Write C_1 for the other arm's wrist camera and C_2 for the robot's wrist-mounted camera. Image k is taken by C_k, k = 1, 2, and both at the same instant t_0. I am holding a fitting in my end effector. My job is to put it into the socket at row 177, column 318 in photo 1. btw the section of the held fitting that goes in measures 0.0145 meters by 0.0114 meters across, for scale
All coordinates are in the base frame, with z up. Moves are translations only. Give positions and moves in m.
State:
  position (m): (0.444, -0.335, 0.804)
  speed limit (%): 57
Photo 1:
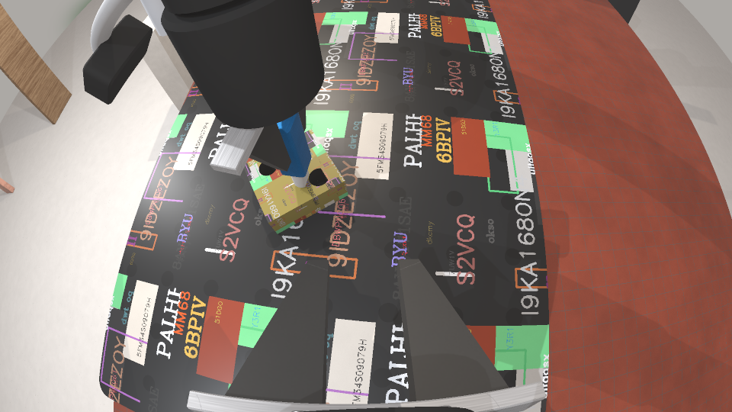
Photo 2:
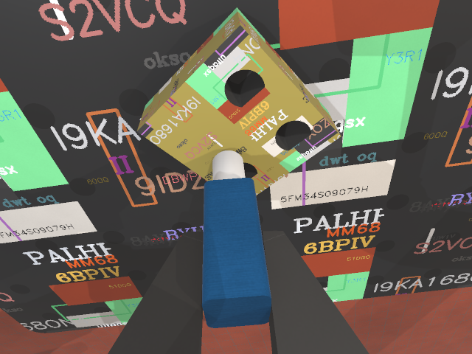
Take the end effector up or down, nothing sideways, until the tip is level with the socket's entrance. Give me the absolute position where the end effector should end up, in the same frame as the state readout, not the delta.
(0.444, -0.335, 0.801)
